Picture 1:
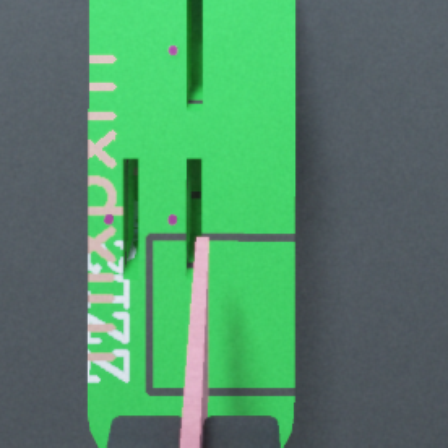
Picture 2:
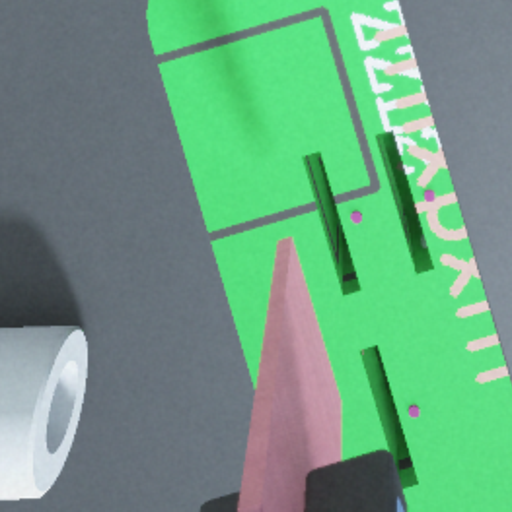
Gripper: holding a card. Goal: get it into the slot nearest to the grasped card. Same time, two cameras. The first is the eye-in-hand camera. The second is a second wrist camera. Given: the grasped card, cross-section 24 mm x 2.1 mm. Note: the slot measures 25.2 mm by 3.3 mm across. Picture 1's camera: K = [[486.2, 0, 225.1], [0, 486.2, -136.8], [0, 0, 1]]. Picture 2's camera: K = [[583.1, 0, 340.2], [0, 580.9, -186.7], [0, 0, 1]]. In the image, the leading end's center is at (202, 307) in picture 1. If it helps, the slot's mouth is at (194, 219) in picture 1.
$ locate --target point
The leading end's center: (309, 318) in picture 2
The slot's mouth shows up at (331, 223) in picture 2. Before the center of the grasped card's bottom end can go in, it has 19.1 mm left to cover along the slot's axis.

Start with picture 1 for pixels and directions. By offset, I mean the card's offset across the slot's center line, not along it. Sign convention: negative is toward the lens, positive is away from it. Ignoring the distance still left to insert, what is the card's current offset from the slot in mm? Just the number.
0.7
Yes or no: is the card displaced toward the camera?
No
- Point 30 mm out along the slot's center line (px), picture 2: (327, 397)
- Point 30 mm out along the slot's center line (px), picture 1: (180, 369)
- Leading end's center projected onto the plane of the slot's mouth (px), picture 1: (207, 223)
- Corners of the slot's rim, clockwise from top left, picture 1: (186, 158), (202, 158), (201, 279), (185, 279)
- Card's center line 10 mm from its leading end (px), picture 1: (199, 369)
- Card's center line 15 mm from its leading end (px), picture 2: (302, 432)
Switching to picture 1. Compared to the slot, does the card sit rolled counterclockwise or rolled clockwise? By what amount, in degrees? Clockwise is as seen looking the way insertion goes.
0.2° counterclockwise
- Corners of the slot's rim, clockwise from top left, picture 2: (301, 156), (320, 151), (361, 290), (343, 296)
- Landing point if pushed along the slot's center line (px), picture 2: (315, 223)
